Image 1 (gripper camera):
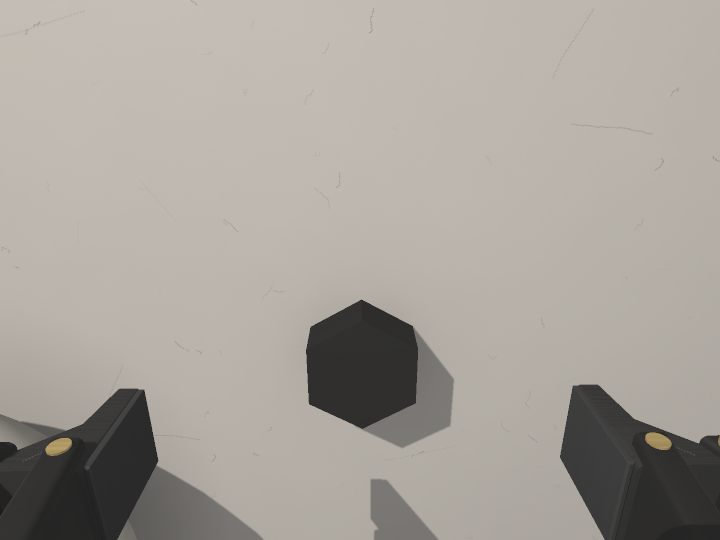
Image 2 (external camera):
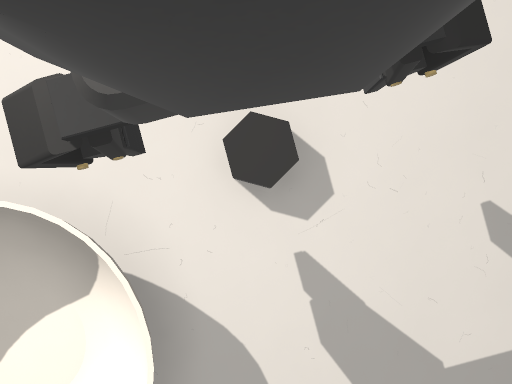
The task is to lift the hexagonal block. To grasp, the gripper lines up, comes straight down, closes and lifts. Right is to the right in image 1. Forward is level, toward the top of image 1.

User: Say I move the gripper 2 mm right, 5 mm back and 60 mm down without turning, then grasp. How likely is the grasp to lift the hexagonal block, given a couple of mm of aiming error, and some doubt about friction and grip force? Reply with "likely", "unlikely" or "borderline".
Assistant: likely

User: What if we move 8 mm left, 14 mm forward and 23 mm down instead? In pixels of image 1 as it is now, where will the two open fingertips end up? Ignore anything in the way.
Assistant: [148, 332] and [513, 329]

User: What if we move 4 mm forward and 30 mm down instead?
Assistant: [188, 350] and [528, 347]

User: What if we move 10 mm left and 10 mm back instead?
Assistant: [119, 458] and [520, 454]

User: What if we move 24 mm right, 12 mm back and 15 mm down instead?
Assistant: [261, 424] and [621, 421]

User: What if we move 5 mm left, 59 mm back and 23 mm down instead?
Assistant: [192, 520] and [498, 517]
